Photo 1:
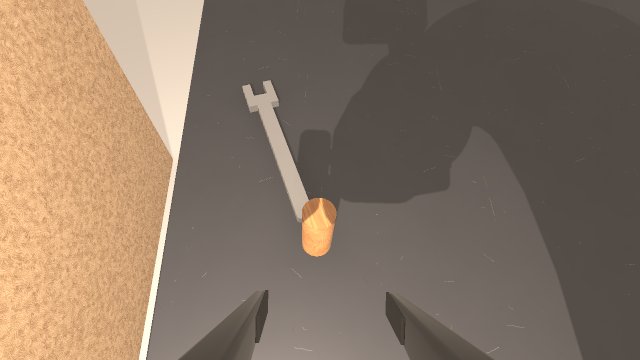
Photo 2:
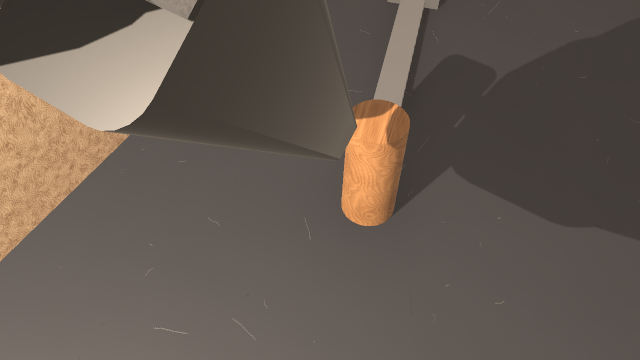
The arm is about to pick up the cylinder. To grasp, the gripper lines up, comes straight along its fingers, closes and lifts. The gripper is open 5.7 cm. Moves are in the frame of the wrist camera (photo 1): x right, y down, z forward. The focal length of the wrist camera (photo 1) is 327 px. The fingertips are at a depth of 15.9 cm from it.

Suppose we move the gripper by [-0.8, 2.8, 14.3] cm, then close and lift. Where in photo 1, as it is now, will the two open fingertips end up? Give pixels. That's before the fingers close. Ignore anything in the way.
[284, 274] and [346, 275]

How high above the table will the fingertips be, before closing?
1.9 cm

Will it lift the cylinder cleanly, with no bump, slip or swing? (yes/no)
no

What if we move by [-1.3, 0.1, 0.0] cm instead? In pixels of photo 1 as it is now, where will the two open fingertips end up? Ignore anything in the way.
[241, 303] and [359, 305]

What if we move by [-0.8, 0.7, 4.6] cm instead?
[267, 284] and [358, 286]

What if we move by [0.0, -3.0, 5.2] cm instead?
[281, 223] and [369, 225]

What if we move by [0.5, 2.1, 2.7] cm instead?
[285, 320] and [385, 322]

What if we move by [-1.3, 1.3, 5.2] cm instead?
[261, 291] and [349, 292]

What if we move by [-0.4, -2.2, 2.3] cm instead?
[267, 245] and [369, 248]

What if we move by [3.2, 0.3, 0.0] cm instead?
[334, 306] and [450, 308]
